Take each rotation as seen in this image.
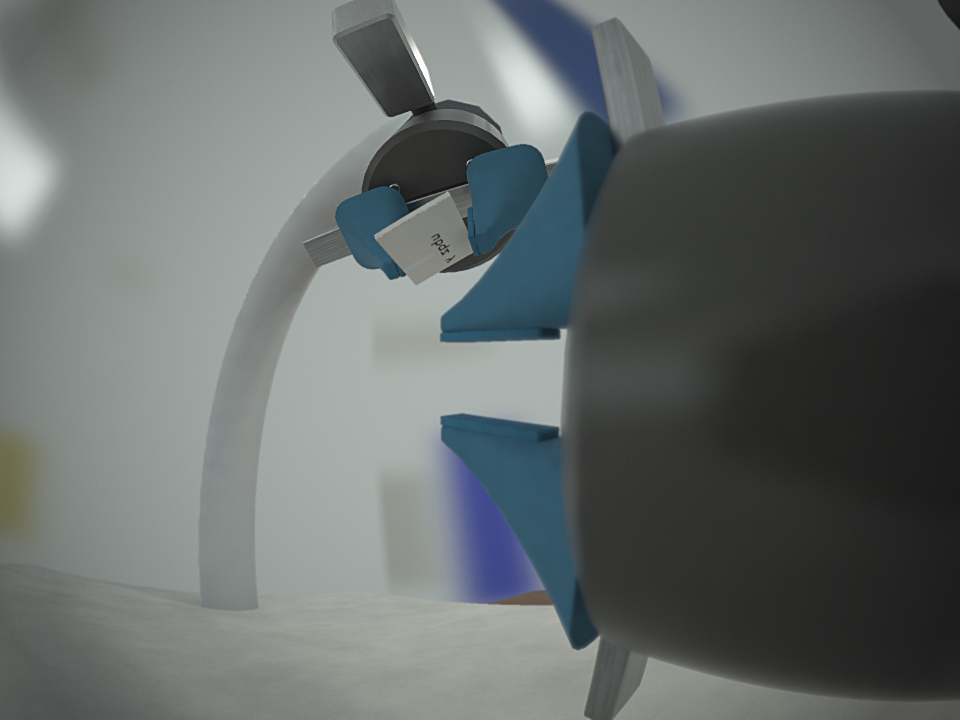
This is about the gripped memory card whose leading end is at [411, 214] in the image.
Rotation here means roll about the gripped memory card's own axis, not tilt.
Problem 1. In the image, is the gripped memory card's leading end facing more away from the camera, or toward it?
Toward
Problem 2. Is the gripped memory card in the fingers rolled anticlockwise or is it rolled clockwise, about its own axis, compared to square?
Anticlockwise
